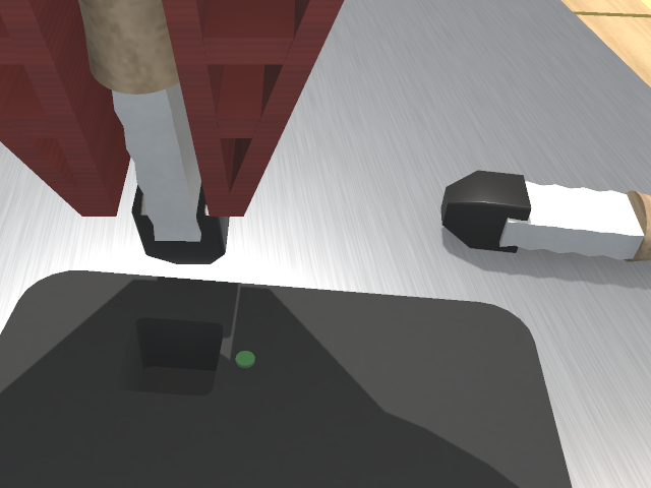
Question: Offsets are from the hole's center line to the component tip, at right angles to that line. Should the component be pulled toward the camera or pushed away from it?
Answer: pulled
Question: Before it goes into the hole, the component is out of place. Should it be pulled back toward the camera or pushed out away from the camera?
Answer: Pulled back
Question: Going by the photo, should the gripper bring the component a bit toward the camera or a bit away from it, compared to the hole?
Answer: A bit toward the camera, 14 mm.
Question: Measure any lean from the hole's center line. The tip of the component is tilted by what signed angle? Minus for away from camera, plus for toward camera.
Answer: -9°
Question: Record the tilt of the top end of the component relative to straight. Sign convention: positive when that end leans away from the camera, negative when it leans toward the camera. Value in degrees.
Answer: -9°
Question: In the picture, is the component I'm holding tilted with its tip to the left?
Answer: No
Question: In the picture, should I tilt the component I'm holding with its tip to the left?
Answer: Yes
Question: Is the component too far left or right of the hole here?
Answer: right
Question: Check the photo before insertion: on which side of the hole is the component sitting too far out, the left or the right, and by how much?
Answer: The right, 4 mm
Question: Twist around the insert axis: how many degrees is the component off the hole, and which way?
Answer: 3°, counterclockwise
